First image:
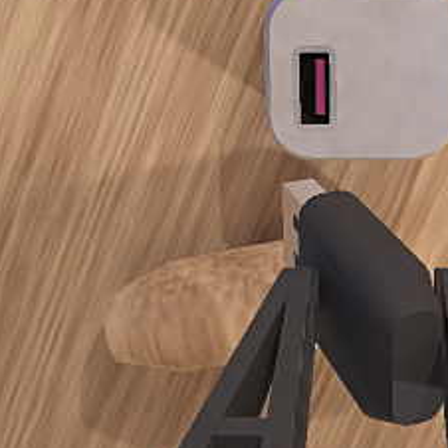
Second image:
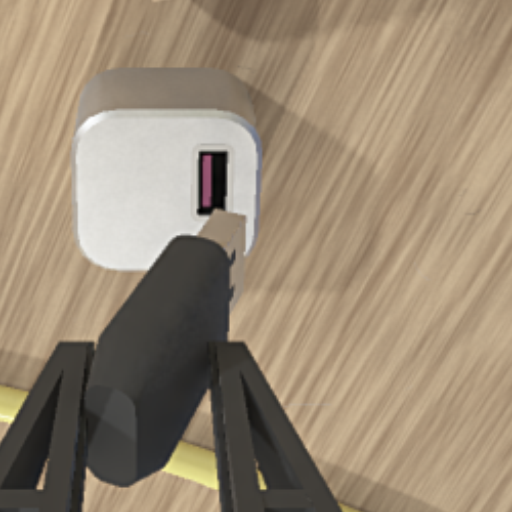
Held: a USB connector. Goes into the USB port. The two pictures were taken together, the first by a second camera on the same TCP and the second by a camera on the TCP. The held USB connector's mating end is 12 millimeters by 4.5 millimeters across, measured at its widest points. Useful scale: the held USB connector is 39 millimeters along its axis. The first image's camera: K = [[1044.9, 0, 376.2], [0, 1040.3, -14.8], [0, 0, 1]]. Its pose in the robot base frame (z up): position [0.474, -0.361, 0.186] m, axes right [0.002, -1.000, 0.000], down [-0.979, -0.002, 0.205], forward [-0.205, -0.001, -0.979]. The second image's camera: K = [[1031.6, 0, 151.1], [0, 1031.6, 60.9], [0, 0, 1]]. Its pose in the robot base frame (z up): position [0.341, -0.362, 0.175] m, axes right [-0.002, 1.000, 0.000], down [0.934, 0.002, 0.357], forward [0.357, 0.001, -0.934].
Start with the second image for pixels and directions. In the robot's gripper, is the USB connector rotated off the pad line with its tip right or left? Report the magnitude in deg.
22.4 degrees right
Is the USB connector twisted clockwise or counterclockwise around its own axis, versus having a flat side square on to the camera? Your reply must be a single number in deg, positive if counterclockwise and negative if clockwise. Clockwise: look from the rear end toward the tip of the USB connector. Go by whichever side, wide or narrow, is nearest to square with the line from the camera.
25.9
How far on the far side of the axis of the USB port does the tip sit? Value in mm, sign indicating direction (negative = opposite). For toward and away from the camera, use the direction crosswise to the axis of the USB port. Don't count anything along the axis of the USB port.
-7.9
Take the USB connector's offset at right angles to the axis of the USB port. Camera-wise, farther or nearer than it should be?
Nearer
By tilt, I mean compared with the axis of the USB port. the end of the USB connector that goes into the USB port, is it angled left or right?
right
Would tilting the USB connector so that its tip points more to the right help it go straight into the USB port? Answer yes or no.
no
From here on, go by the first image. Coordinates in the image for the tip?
[298, 222]
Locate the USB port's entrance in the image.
[314, 88]
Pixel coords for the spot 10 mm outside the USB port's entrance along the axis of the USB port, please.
[310, 107]
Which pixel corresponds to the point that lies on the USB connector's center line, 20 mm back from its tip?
[352, 287]
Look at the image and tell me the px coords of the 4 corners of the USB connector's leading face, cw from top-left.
[281, 182], [313, 177], [315, 260], [283, 266]
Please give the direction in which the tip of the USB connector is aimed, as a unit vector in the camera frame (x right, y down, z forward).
[-0.38, -0.18, 0.91]
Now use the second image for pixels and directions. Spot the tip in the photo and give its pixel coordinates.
[229, 250]
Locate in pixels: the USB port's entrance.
[212, 183]
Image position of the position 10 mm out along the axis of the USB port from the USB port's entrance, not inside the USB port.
[215, 212]
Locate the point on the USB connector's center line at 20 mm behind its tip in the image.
[175, 334]
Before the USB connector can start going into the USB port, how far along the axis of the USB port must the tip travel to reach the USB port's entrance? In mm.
34.4 mm
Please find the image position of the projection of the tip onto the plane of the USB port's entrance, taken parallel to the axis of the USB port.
[215, 140]
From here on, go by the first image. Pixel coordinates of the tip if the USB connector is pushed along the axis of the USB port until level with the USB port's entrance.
[313, 134]
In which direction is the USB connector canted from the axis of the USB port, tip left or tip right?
Left
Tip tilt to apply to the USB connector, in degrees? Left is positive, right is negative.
-21.9°
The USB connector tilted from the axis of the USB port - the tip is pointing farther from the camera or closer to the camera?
Farther
